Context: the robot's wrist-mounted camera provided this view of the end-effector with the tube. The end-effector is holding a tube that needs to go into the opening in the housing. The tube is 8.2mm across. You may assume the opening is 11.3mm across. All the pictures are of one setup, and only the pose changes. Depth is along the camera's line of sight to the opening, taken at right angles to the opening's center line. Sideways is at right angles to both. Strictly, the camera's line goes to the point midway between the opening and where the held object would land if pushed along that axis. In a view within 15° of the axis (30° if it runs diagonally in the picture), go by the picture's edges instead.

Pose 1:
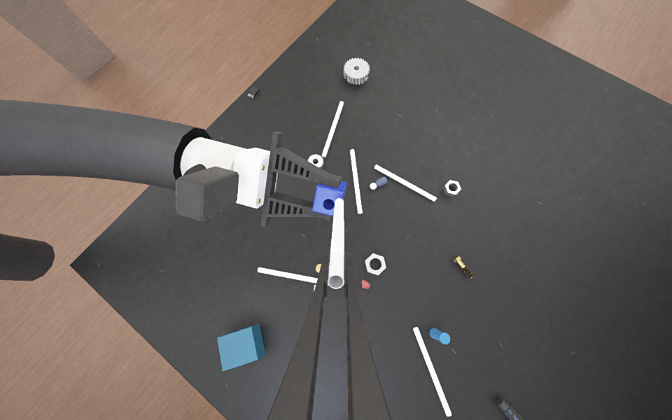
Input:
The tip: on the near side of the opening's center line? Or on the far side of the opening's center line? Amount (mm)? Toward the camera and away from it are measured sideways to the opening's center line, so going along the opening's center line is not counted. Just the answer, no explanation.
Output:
Near side, 7 mm
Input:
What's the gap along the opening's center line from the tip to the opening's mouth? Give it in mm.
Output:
Hard to tell at this size: about 0 to 13 mm. A closer look would settle it.

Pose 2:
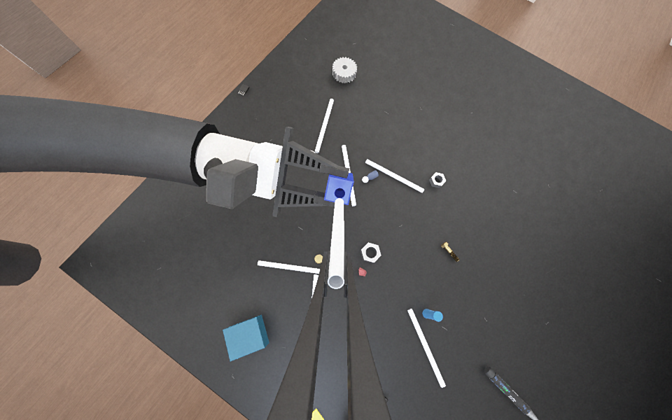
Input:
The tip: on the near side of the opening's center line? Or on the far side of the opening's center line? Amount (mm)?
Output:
0 mm
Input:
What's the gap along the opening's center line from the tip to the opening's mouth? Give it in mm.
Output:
Hard to tell at this size: about 12 to 42 mm. A closer look would settle it.

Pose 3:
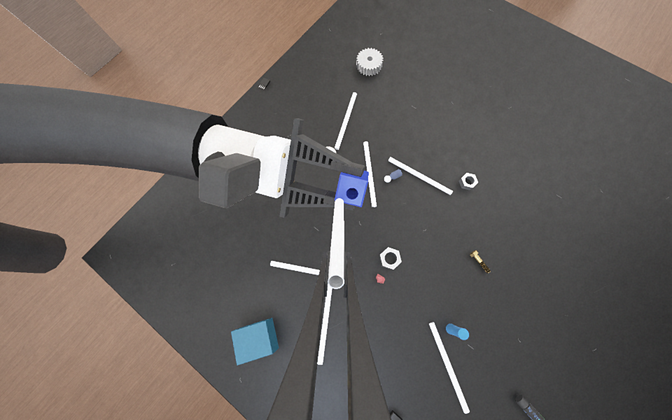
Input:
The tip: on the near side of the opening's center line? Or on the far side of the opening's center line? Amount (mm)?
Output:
Far side, 12 mm
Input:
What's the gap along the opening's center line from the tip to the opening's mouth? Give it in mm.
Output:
Hard to tell at this size: about 0 to 9 mm. A closer look would settle it.

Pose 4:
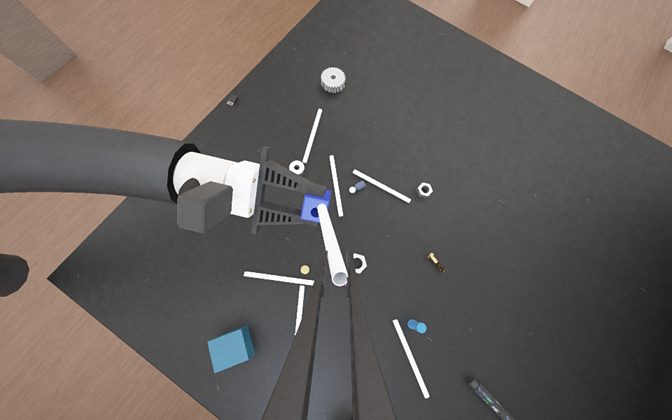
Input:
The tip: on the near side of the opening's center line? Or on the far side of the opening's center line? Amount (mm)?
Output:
Near side, 17 mm
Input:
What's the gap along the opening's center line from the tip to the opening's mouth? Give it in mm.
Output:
Hard to tell at this size: about 9 to 40 mm. A closer look would settle it.

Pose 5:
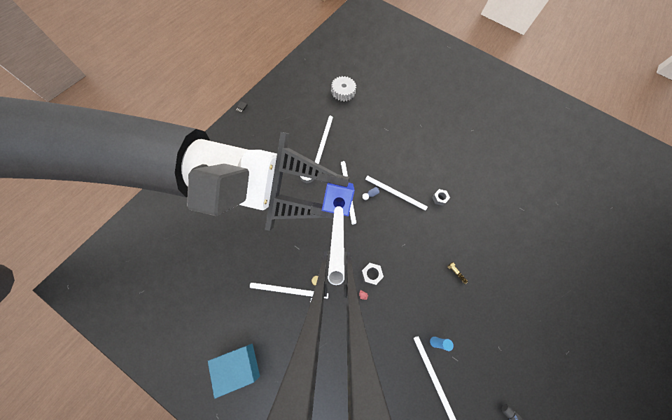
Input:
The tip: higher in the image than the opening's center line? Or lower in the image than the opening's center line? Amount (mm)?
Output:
Lower, 7 mm
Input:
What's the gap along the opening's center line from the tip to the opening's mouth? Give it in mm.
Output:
Hard to tell from nearly end-on: about 0 to 12 mm. A look from the side would settle it.

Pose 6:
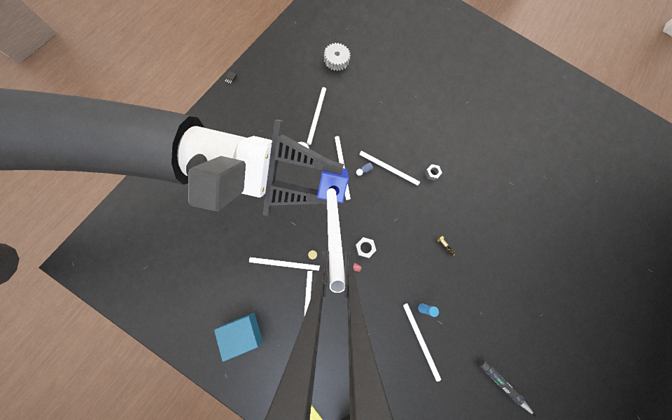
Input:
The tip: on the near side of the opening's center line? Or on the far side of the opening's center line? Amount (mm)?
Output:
Near side, 4 mm
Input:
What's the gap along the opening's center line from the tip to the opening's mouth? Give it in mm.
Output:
Hard to tell at this size: about 0 to 27 mm. A closer look would settle it.

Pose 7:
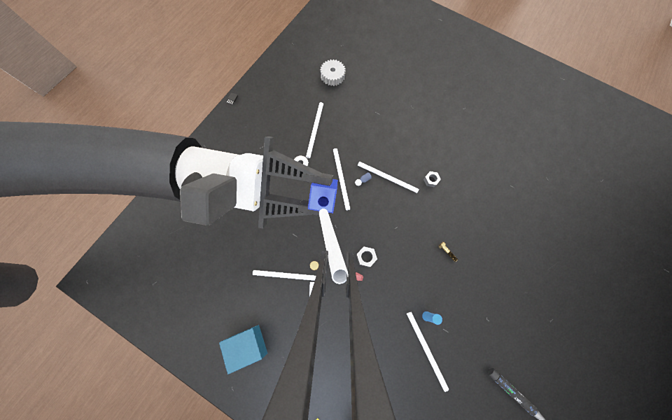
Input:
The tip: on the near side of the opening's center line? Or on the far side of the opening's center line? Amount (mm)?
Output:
Far side, 3 mm
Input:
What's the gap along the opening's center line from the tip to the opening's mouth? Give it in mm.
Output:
Hard to tell at this size: about 4 to 33 mm. A closer look would settle it.

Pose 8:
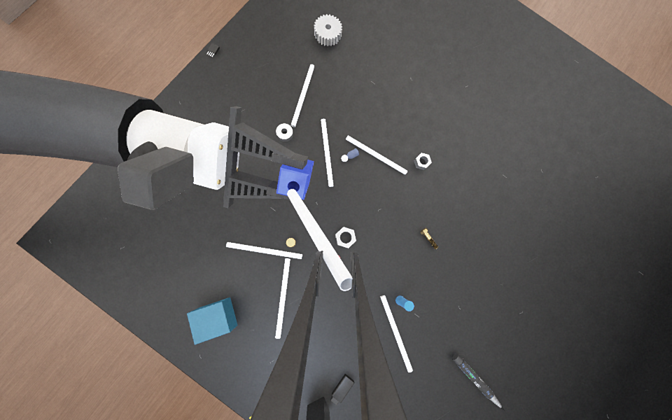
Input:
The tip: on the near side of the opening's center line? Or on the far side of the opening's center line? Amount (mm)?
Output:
Far side, 3 mm
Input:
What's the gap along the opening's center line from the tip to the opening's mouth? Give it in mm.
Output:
9 mm
